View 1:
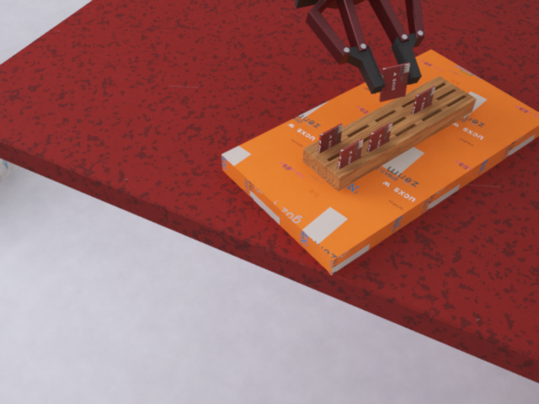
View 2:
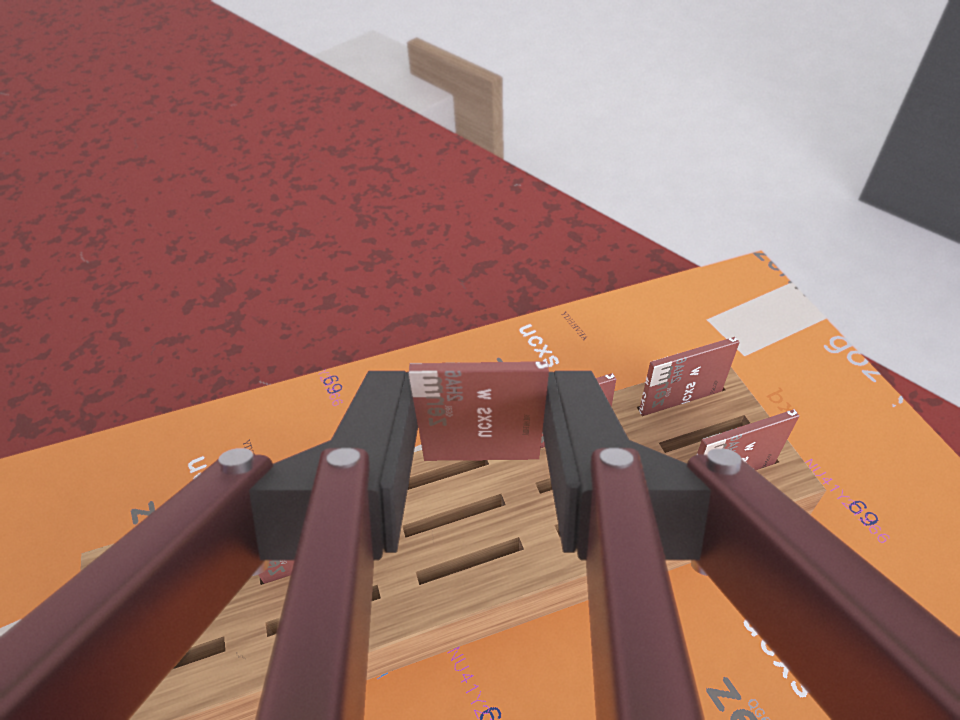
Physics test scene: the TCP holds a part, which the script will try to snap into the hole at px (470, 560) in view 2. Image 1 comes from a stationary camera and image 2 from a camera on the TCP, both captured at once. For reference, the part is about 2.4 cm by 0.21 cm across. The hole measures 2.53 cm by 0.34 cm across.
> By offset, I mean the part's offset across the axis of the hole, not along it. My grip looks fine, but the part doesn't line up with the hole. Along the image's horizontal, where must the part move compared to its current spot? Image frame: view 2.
To the left of it.
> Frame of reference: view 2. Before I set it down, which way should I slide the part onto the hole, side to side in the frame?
Left
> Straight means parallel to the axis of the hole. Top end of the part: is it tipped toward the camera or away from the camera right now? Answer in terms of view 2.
toward
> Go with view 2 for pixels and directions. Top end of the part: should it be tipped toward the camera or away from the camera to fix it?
away
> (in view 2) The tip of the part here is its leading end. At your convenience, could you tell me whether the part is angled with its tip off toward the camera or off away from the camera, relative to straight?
Away
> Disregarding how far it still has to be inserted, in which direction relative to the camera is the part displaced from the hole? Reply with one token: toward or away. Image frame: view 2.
away
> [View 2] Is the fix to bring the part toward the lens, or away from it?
Toward the lens, 10 mm.
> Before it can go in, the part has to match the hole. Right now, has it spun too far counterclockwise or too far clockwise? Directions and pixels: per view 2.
clockwise
